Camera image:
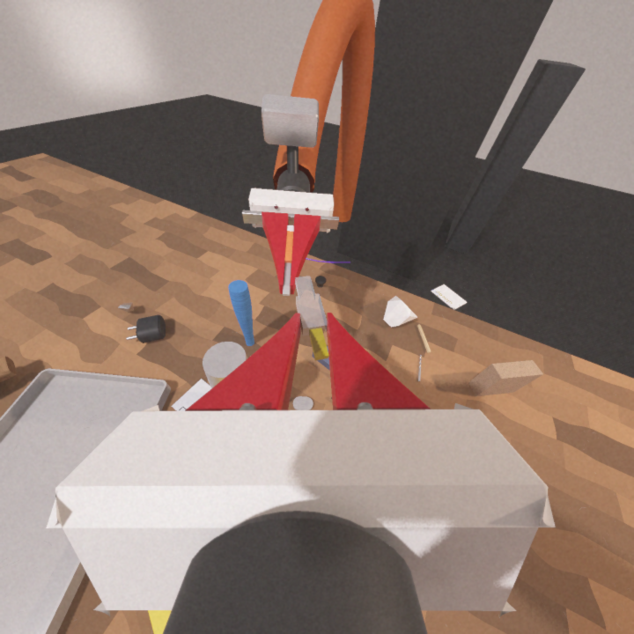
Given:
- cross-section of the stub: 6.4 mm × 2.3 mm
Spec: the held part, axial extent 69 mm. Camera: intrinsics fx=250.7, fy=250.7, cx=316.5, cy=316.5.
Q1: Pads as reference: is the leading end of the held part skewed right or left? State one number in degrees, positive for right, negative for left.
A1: -12
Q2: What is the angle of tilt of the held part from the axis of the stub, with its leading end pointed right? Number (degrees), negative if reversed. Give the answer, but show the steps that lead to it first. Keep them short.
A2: Leading end at [302, 279]
50 mm back along its center line: [315, 333]
If it were straight, that would be at [301, 333]
The difference has a component of 14.4 px right
At about 1.45 px/mm, that's 14.4 / 1.45 = 9.9 mm
Its back end leans asin(9.9 / 50) = 11° that way, so its leading end points left
Answer: -11
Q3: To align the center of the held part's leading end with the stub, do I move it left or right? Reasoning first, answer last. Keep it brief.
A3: Leading end at [302, 279], stub at [286, 295]
Gap along the axis ≈ 2.3 mm
Pushed straight on, it lands at [302, 277]
Its miss has a component of 15.8 px right
Scale that way ≈ 1.2 px/mm
Offset = 15.8 / 1.2 = 13.2 mm
Answer: left
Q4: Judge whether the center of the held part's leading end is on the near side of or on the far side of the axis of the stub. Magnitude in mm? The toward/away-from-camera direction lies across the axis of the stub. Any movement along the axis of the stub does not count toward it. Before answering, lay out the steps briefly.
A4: Leading end at [302, 279], stub at [286, 295]
Gap along the axis ≈ 2.3 mm
Pushed straight on, it lands at [302, 277]
Its miss has a component of 18.4 px to the near side
Scale that way ≈ 0.8 px/mm
Offset = 18.4 / 0.8 = 23.0 mm
Answer: near side, 23.0 mm
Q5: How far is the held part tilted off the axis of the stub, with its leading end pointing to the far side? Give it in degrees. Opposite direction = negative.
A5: -1
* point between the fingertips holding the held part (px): [313, 322]
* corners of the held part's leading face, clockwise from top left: [295, 277], [310, 275], [309, 282], [295, 283]
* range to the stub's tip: 22.1 cm
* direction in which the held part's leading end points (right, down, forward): [-0.21, -0.82, 0.53]
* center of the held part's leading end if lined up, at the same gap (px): [285, 297]
